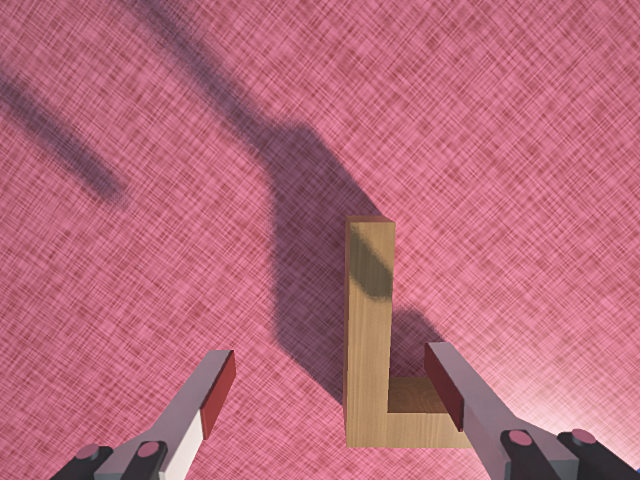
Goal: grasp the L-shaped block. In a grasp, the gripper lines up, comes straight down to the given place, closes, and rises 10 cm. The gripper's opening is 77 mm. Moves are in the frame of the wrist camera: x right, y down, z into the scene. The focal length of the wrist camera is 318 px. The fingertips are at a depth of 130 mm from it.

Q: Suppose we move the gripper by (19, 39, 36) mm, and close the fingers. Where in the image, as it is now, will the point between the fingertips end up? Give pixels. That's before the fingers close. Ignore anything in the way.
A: (362, 408)

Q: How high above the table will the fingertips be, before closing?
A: 15 mm

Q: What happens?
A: A finger hits the L-shaped block on the way in.

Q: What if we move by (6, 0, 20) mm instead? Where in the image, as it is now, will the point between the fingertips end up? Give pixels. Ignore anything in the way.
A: (339, 342)

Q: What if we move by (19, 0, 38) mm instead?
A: (363, 332)

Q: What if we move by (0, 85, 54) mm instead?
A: (326, 470)

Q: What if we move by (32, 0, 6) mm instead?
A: (404, 354)

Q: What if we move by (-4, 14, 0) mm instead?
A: (318, 393)

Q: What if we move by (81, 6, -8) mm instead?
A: (541, 382)

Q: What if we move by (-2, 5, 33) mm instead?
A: (323, 345)

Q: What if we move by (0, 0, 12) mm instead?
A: (328, 348)
